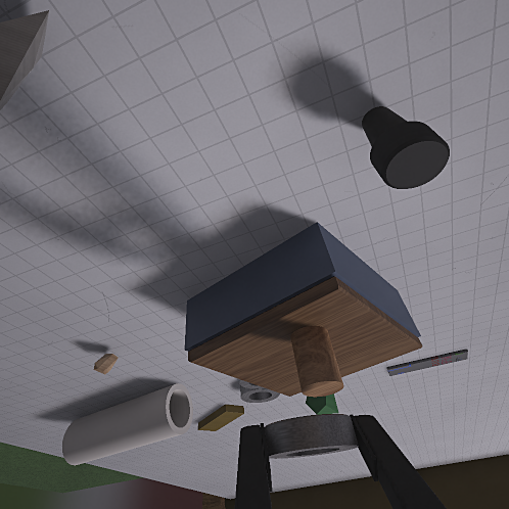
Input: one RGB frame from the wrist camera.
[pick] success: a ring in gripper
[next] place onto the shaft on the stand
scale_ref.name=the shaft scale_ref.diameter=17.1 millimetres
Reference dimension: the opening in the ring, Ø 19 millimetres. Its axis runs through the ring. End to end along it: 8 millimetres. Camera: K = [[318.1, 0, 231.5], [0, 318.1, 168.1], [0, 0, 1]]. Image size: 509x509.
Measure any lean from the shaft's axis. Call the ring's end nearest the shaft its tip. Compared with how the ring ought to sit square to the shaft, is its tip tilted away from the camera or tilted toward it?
Toward it
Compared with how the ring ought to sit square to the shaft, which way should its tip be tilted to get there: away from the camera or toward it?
Away from the camera
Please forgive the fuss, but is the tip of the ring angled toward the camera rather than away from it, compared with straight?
Yes
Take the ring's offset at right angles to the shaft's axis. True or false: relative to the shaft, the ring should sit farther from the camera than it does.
True
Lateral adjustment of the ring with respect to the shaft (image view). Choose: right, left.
Right
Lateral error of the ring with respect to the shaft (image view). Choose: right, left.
Left
